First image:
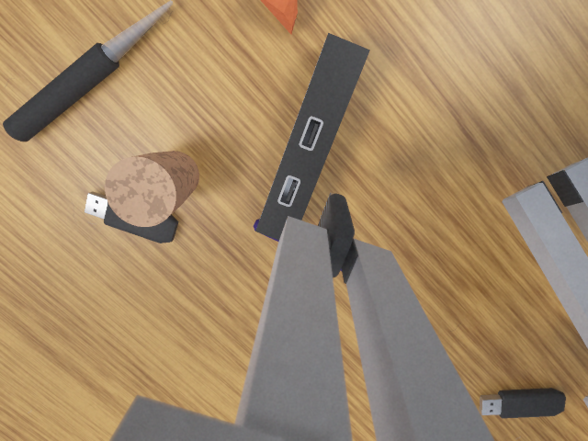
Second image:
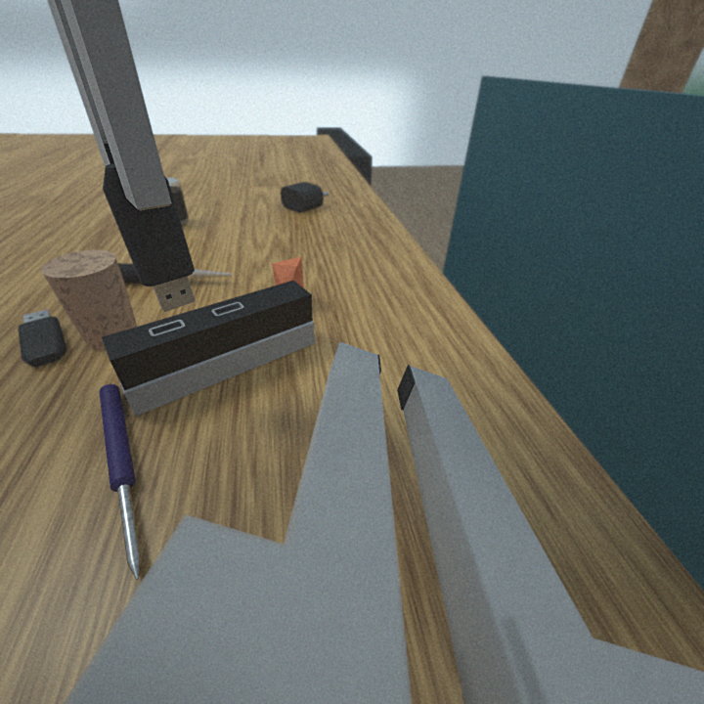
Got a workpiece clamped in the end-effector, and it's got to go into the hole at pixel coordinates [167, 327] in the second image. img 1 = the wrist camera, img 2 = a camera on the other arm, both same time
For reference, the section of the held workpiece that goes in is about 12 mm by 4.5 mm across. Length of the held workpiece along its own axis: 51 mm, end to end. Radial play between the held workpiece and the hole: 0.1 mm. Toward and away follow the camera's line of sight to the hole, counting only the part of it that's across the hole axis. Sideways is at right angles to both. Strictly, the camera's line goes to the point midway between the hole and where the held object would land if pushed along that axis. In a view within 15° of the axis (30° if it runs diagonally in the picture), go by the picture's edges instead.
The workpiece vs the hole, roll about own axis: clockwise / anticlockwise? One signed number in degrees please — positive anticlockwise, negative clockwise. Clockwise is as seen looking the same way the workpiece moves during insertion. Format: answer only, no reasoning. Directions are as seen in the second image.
1.7
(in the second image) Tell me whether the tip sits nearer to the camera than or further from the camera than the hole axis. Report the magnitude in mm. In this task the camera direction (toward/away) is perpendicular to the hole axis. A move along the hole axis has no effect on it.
Nearer, 17.1 mm
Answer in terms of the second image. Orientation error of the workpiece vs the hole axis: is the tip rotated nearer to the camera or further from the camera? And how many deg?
Further, 0.4°
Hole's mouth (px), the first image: [289, 191]
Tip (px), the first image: [330, 206]
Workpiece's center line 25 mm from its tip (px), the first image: [332, 227]
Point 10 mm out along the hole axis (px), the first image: [287, 196]
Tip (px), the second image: [178, 304]
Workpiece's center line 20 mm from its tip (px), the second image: [161, 257]
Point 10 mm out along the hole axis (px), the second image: [160, 308]
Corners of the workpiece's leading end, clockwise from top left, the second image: [160, 307], [191, 297], [195, 301], [164, 312]
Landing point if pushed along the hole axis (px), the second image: [190, 344]
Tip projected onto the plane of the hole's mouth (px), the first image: [328, 196]
